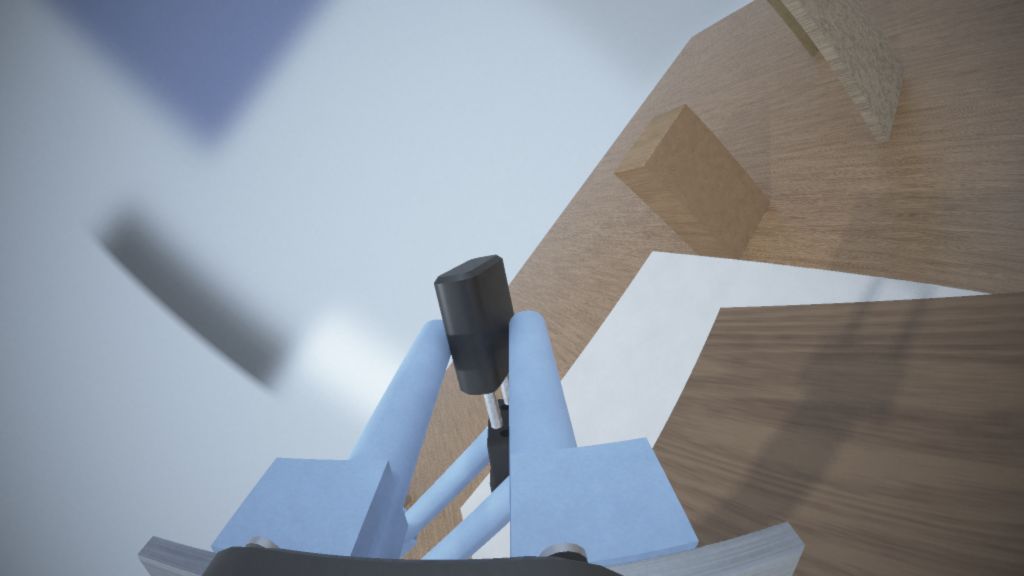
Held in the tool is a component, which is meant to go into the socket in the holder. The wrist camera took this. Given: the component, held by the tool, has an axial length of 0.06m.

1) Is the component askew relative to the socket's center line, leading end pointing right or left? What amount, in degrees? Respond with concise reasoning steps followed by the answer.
Leading end at (504, 414)
50 mm back along its center line: (476, 292)
If it were straight, that would be at (489, 294)
The difference has a component of 13.4 px left
At about 2.82 px/mm, that's 13.4 / 2.82 = 4.8 mm
Its tail end leans asin(4.8 / 50) = 6° that way, so its leading end points right
=> right, 6°
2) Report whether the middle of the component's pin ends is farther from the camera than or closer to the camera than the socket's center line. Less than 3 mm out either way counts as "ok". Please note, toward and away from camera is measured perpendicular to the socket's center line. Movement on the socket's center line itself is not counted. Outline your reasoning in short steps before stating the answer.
Leading end at (504, 414), socket at (505, 419)
Gap along the axis ≈ 6.9 mm
Pushed straight in, it lands at (506, 428)
Its miss has a component of 8.7 px closer to the camera
Scale that way ≈ 1.4 px/mm
Offset = 8.7 / 1.4 = 6.2 mm
=> closer
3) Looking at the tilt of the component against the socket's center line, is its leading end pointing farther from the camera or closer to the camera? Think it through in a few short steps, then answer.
Leading end at (504, 414)
50 mm back along its center line: (476, 292)
If it were straight, that would be at (489, 294)
The difference has a component of 5.2 px farther from the camera
At about 0.86 px/mm, that's 5.2 / 0.86 = 6.0 mm
Its tail end leans asin(6.0 / 50) = 7° that way, so its leading end points closer to the camera
=> closer
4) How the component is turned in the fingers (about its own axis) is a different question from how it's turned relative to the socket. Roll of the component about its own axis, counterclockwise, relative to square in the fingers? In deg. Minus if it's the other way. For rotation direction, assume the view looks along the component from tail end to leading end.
-14
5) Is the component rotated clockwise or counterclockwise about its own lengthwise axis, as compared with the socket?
clockwise
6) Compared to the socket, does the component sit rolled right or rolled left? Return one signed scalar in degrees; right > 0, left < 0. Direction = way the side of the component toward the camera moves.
-14
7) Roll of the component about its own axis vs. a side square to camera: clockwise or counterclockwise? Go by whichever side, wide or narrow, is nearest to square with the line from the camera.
clockwise
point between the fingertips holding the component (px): (482, 331)
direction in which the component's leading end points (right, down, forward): [0.20, 0.96, 0.18]
